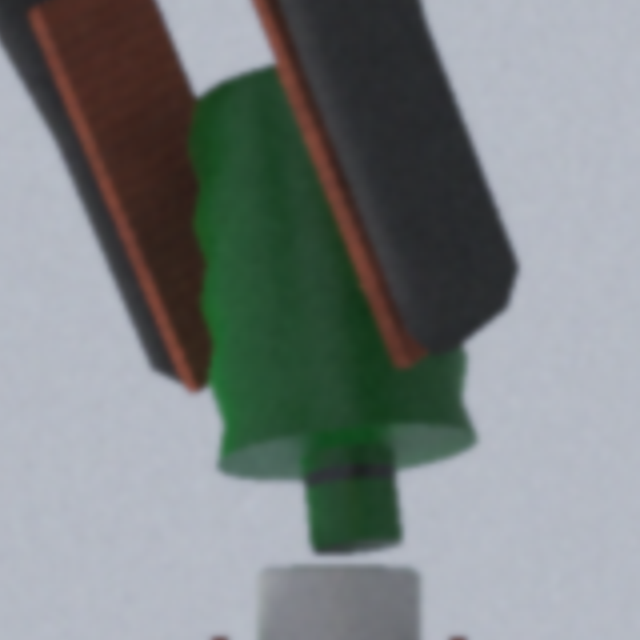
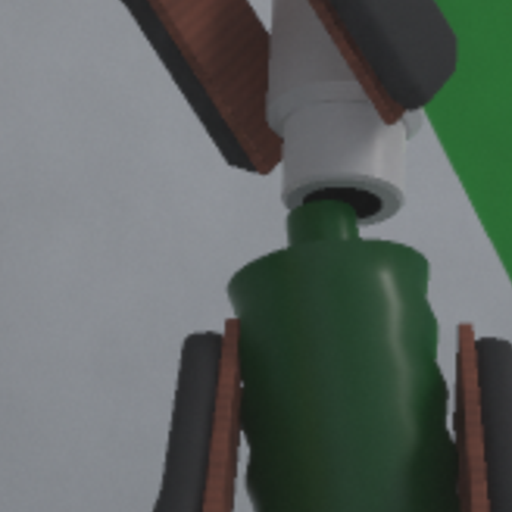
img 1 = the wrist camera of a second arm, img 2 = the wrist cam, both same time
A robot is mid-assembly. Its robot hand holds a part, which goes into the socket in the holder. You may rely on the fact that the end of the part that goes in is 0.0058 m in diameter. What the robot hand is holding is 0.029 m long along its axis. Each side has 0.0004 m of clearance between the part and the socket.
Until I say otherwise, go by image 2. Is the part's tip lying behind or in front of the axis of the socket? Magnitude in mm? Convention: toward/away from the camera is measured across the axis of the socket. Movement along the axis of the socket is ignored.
0 mm

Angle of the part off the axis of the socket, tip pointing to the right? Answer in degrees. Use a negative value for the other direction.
-8

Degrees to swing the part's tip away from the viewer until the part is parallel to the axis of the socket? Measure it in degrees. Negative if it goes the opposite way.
0
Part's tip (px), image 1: [357, 547]
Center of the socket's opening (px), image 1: [339, 568]
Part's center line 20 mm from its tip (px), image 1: [324, 233]
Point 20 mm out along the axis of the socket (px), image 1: [339, 246]
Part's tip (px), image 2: [320, 214]
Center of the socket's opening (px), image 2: [342, 204]
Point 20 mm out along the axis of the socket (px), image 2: [337, 445]
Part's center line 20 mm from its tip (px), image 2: [350, 456]
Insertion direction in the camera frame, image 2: [0.03, -0.86, 0.52]
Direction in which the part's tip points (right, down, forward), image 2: [-0.12, -0.85, 0.51]
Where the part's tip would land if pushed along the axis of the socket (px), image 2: [320, 202]
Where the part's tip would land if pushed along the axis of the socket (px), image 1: [357, 566]

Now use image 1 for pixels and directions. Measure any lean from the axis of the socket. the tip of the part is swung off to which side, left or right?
right

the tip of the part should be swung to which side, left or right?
left
